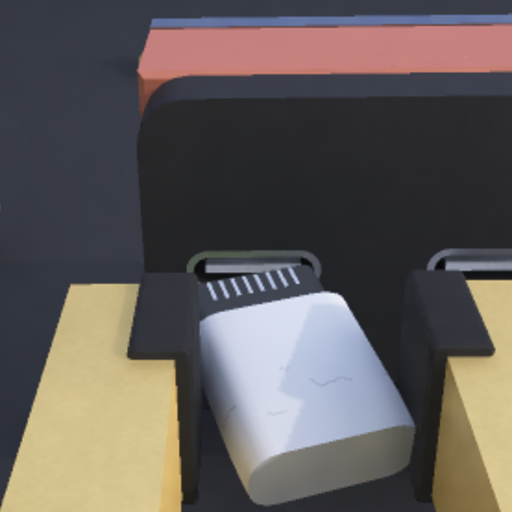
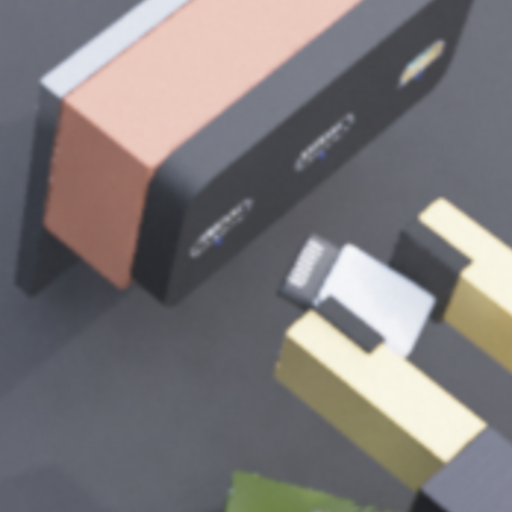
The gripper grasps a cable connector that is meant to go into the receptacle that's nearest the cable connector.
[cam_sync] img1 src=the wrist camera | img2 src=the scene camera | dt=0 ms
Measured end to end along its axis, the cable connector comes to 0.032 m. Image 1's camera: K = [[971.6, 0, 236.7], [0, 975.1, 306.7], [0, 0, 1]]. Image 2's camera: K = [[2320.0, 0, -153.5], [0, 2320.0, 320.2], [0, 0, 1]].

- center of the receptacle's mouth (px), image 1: [253, 271]
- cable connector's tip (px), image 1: [247, 286]
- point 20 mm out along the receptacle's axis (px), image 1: [255, 335]
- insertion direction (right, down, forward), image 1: [0.00, -0.50, 0.87]
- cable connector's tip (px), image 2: [294, 263]
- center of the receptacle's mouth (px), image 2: [221, 227]
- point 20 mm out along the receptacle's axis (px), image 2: [283, 277]
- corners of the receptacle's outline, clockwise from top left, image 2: [196, 243], [248, 200], [245, 212], [193, 255]
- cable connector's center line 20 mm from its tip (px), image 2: [367, 307]
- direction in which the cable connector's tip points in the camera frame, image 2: [-0.85, -0.52, 0.07]
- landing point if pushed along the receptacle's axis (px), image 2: [223, 207]
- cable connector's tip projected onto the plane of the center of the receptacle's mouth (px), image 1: [246, 219]

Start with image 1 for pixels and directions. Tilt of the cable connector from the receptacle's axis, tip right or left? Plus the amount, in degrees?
17 deg left

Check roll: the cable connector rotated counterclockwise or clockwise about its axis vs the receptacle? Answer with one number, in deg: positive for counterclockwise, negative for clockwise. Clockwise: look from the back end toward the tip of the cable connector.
0

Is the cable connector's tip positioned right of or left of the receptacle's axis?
left

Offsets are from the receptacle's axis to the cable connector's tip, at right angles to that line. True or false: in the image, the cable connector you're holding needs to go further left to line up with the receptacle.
False

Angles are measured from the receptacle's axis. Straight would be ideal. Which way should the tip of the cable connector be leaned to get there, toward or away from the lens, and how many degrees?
Away from the lens, 13°

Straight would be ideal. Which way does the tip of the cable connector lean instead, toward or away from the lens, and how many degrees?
Toward the lens, 13°

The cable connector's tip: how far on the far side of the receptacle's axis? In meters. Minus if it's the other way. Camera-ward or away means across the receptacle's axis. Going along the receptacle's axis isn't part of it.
-0.0092

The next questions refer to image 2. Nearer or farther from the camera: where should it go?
farther

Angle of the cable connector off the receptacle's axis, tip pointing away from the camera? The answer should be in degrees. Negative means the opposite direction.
-20

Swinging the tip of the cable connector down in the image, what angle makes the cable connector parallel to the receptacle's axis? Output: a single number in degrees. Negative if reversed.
-8
